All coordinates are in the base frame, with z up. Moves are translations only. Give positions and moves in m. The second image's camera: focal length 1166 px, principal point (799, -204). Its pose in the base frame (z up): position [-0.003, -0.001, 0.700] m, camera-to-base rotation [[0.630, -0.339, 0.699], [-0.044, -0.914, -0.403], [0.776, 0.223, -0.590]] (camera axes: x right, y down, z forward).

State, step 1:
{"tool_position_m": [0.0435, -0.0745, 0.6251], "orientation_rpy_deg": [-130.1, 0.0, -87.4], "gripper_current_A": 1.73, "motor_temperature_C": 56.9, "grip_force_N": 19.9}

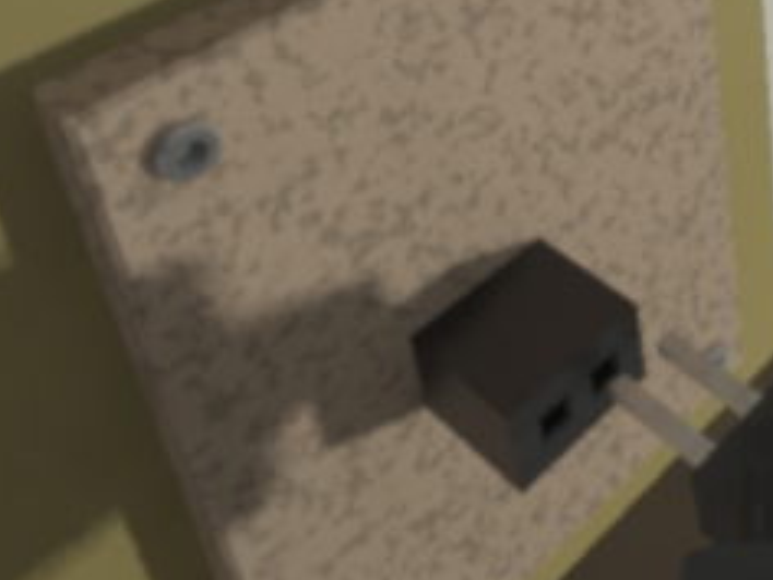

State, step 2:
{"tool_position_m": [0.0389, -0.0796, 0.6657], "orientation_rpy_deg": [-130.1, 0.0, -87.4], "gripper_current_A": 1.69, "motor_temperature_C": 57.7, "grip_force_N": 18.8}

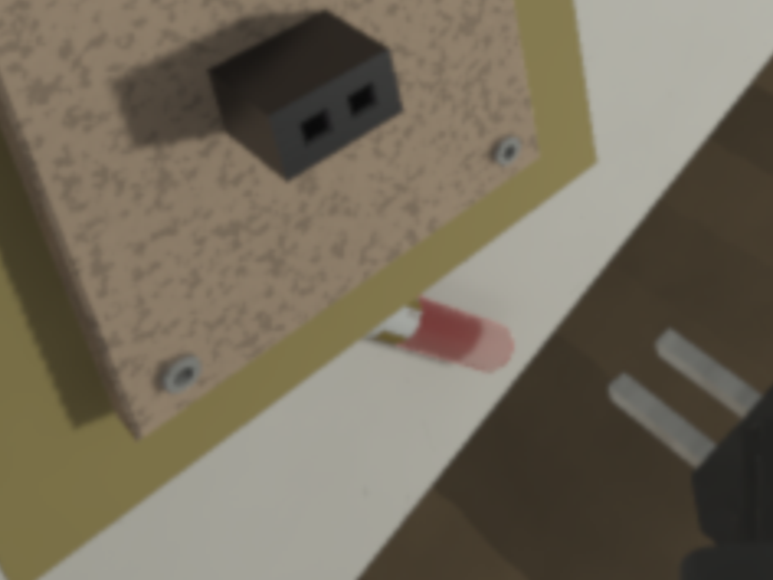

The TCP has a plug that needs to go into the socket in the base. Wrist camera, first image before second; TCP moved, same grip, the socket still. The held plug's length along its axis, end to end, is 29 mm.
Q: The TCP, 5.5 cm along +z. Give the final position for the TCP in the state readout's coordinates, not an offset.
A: [0.0389, -0.0796, 0.7207]

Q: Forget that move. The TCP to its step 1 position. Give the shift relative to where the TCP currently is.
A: [0.0046, 0.0051, -0.0406]

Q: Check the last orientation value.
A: [-130.1, 0.0, -87.4]
